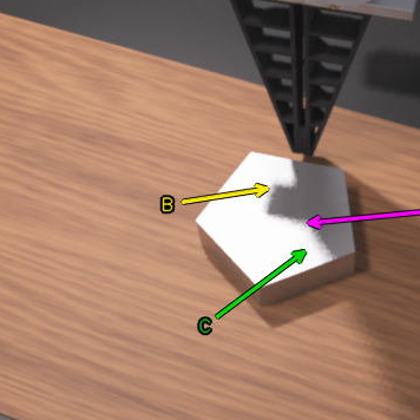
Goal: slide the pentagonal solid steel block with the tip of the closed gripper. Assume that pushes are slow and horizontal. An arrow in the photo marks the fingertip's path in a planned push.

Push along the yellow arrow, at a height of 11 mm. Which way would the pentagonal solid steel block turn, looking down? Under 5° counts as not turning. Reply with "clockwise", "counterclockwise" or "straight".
clockwise
